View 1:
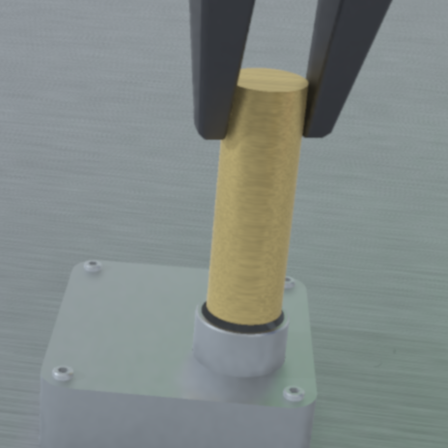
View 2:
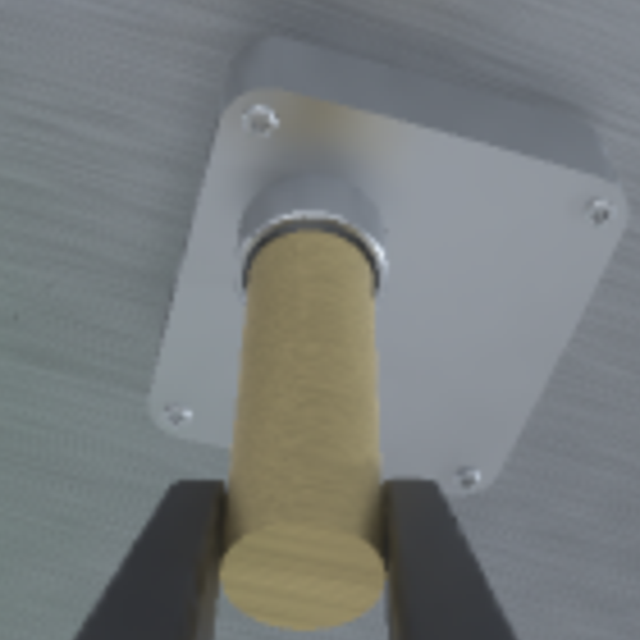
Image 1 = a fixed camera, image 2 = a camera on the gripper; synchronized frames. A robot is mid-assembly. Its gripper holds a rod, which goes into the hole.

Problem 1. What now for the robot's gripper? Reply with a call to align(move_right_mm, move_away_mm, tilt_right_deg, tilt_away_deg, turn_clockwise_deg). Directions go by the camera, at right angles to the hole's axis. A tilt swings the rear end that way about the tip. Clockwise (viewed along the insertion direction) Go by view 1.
align(-0.2, 0.5, 0, 0, 0)
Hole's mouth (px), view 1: [242, 312]
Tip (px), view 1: [244, 306]
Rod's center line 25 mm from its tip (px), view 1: [253, 210]
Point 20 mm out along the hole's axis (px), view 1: [250, 236]
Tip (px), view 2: [310, 283]
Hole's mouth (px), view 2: [310, 279]
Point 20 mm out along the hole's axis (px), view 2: [308, 364]
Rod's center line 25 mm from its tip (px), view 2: [307, 393]
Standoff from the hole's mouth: 1.9 mm
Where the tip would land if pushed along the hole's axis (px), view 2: [310, 276]
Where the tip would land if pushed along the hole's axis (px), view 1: [243, 313]
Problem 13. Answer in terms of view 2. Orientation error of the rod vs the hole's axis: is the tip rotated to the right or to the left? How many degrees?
0°
